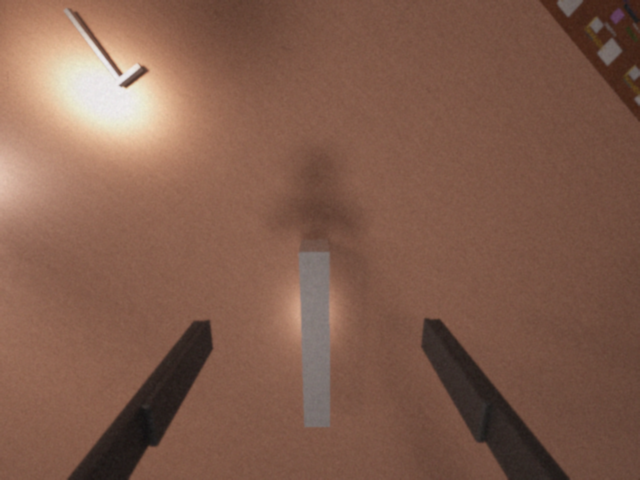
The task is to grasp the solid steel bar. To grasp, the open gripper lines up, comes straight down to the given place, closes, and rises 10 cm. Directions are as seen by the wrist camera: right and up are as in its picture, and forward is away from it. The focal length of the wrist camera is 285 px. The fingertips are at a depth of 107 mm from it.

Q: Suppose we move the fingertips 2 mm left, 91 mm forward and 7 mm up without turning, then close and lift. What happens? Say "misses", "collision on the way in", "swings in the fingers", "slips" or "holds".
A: holds
